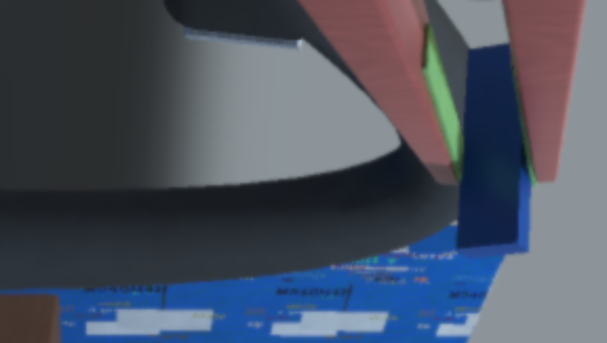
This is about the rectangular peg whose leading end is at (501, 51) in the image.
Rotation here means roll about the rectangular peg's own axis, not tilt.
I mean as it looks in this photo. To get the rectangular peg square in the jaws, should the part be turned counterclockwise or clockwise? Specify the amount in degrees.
clockwise, 17°
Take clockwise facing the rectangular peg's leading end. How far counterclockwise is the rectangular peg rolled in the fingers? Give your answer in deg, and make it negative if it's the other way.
-17
